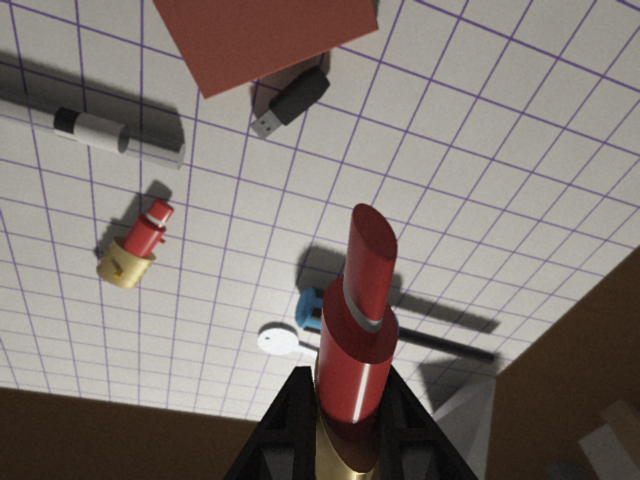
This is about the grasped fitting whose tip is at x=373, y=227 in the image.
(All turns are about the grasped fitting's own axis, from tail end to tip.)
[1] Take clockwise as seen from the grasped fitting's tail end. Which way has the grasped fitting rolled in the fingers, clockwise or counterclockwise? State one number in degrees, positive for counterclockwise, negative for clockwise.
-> -12
